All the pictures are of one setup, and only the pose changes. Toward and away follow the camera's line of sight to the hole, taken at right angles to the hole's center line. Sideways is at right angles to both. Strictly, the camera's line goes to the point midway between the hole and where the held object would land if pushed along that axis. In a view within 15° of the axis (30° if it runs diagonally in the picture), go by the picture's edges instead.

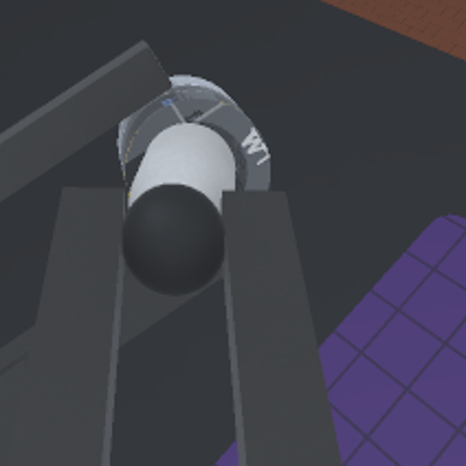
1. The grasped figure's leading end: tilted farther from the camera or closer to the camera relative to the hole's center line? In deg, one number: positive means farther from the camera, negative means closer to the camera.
6
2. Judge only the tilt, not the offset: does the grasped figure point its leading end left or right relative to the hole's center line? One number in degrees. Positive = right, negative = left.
10
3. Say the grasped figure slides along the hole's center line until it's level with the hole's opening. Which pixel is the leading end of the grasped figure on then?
(188, 166)
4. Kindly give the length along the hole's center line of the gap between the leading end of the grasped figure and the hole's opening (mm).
2 mm

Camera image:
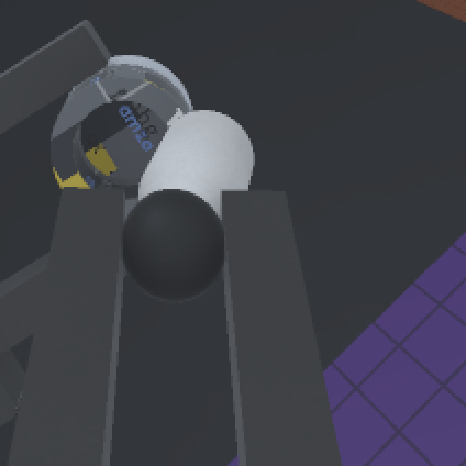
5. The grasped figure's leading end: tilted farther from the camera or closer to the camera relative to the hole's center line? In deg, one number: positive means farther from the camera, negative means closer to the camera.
-4
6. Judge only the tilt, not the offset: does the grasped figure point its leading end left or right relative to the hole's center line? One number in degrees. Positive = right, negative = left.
10
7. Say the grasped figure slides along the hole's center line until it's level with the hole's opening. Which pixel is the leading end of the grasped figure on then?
(207, 152)
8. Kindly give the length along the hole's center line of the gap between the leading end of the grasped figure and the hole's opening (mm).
2 mm

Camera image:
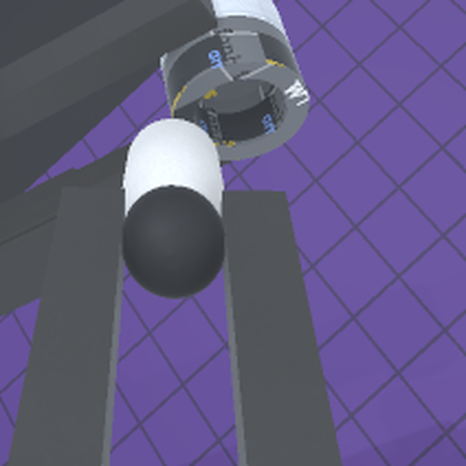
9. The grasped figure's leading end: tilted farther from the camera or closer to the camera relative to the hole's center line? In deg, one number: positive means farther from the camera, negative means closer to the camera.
35
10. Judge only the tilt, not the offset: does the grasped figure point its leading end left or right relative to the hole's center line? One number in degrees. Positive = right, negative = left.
1
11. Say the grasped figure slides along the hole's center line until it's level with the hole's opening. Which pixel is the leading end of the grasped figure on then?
(164, 117)
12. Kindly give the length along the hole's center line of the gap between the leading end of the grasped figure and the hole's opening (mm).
11 mm

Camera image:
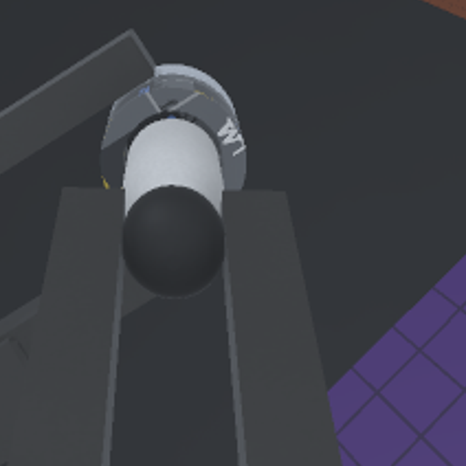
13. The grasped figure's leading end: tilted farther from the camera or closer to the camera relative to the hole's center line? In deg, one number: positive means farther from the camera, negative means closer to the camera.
0
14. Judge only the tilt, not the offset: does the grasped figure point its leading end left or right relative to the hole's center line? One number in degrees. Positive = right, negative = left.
0
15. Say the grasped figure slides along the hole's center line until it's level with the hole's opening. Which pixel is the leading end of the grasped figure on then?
(173, 160)
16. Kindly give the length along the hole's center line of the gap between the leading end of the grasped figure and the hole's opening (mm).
2 mm

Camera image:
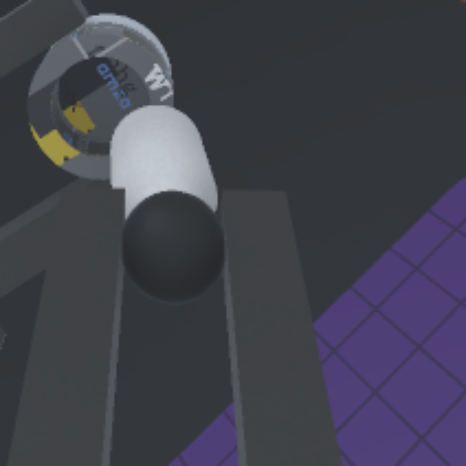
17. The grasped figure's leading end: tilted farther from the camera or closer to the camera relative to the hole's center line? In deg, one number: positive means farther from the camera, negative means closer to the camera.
-4
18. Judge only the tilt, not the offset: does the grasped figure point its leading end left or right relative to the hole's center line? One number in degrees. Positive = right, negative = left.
-4
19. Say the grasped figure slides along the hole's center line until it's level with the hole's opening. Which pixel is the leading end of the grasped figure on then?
(156, 147)
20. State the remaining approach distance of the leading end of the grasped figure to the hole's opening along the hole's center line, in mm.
Unclear when looking along the axis: probably 0 to 14 mm. A side view would help.

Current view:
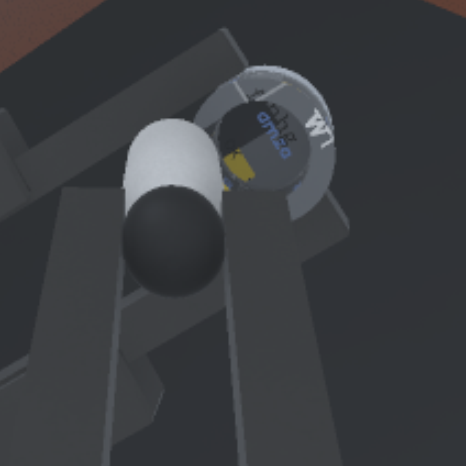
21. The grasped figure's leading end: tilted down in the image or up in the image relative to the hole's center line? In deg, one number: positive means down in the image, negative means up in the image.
-5
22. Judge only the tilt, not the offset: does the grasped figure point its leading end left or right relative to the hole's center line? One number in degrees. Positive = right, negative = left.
-9
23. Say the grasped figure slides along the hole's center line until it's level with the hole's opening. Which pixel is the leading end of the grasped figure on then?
(178, 157)
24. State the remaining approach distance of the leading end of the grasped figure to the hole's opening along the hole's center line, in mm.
Unclear when looking along the axis: probably 1 to 20 mm. A side view would help.
